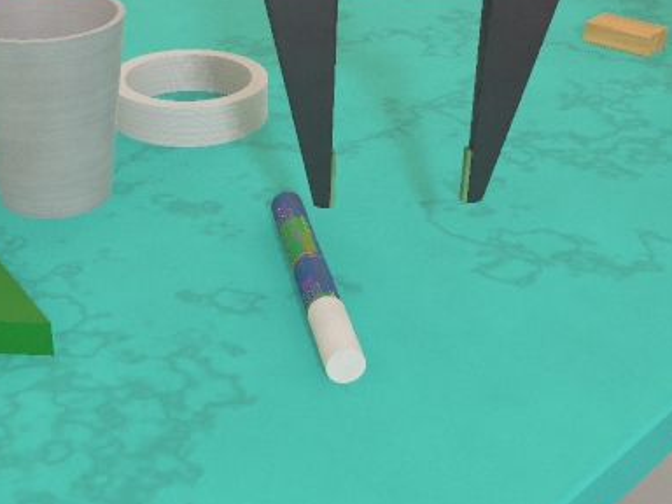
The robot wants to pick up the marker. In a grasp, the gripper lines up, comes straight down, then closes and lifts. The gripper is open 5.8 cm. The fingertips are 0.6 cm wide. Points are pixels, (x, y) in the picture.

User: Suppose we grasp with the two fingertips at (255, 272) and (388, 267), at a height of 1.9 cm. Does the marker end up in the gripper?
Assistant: No.
